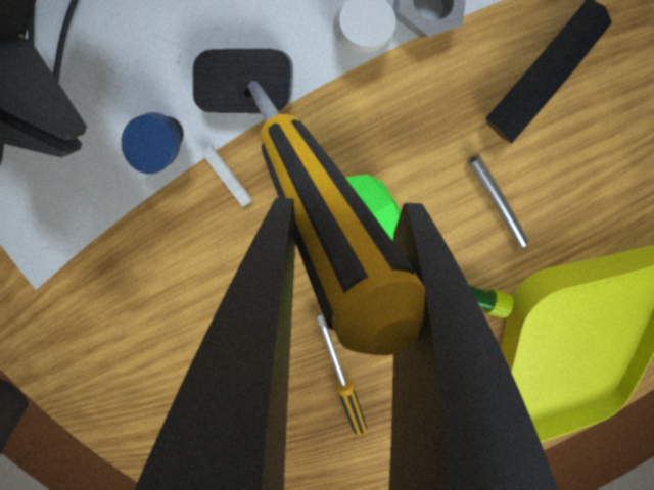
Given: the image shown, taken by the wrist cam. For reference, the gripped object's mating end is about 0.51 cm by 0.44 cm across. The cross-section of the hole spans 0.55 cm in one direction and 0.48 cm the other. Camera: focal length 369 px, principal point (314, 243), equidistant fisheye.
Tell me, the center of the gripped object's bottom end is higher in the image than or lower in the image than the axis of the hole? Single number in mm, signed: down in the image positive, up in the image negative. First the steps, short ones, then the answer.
Tip at (253, 85), hole at (248, 92)
Gap along the axis ≈ 7.7 mm
Pushed straight in, it lands at (256, 84)
Its miss has a component of 7.9 px up in the image
Scale that way ≈ 2.01 px/mm
Offset = 7.9 / 2.01 = 3.9 mm
=> -3.9

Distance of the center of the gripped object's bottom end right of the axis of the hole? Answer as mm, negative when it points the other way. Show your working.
Tip at (253, 85), hole at (248, 92)
Gap along the axis ≈ 7.7 mm
Pushed straight in, it lands at (256, 84)
Its miss has a component of 7.9 px right
Scale that way ≈ 2.04 px/mm
Offset = 7.9 / 2.04 = 3.9 mm
=> +3.9

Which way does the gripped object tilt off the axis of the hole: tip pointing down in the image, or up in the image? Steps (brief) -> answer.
Tip at (253, 85)
50 mm back along its center line: (269, 112)
If it were straight, that would be at (225, 96)
The difference has a component of 18.3 px down in the image
At about 2.91 px/mm, that's 18.3 / 2.91 = 6.3 mm
Its tail end leans asin(6.3 / 50) = 7° that way, so its tip points up in the image
=> up

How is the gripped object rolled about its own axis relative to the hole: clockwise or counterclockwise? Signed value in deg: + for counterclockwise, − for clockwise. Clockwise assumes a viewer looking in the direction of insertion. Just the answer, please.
+2

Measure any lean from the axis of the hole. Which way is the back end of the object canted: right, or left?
It's canted right.

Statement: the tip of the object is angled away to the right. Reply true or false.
false
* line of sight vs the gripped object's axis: 12°
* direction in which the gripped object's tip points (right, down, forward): [-0.25, -0.57, 0.78]
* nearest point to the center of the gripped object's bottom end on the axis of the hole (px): (245, 94)
